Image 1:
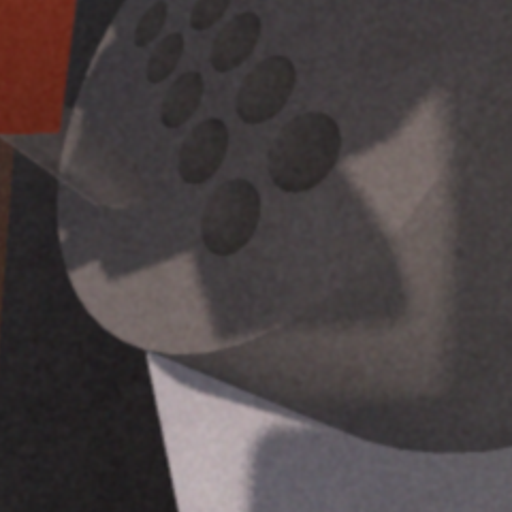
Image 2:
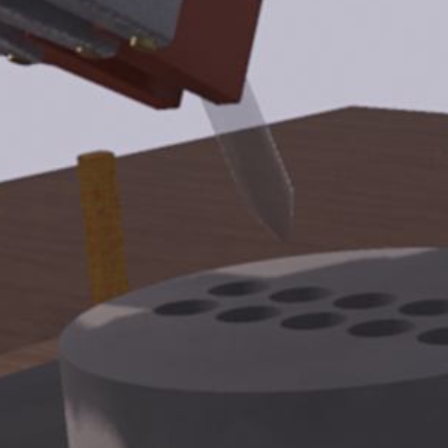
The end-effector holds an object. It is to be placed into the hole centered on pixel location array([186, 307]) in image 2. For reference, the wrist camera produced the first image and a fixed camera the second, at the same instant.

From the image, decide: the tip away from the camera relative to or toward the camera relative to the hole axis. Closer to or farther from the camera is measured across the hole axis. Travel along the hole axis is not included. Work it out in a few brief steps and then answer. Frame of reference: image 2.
Image 2: tip at (285, 237), hole at (186, 307)
Image 1: tip at (142, 202), hole at (302, 151)
Let g be the gap along the axis, d the offset away from image 2's camera, and s the offset to the right in image 2
s ≈ 21.9 mm
In image 2 it looks 12.9 mm out along the axis: 0.97 g + 0.23 d - 0.01 s = 12.9
In image 1 it looks 21.8 mm across the axis (down is positive): 0.95 d + 0.31 s = 21.8
Solving: g = 9.8 mm, d = 15.8 mm
Answer: Away

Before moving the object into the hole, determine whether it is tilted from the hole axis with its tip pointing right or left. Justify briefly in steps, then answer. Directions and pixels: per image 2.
Tip at (285, 237)
30 mm back along its center line: (234, 114)
If it were straight, that would be at (273, 102)
The difference has a component of 40.2 px left
At about 4.79 px/mm, that's 40.2 / 4.79 = 8.4 mm
Its tail end leans asin(8.4 / 30) = 16° that way, so its tip points right
Answer: Right

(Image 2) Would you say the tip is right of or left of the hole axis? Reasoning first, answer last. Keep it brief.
Tip at (285, 237), hole at (186, 307)
Gap along the axis ≈ 9.6 mm
Pushed straight in, it lands at (289, 280)
Its miss has a component of 105.1 px right
Scale that way ≈ 4.8 px/mm
Offset = 105.1 / 4.8 = 21.9 mm
Answer: Right

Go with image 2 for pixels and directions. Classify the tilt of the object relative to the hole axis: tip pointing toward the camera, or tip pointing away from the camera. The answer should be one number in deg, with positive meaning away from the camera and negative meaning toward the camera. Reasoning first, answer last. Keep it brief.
If it were straight, the object would be seen about 78° from end-on
It's seen about 71° from end-on
Its tail end leans 78 - 71 = 7° toward the camera, so its tip points away from the camera
Answer: 7
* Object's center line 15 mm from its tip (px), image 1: (90, 164)
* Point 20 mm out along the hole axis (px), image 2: (177, 214)
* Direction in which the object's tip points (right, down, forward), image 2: [0.28, 0.88, 0.38]
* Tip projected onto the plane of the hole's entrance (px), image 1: (184, 222)

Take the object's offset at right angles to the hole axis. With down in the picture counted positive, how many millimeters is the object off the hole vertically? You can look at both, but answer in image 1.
19.8 mm

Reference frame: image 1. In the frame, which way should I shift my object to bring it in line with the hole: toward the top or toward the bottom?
top
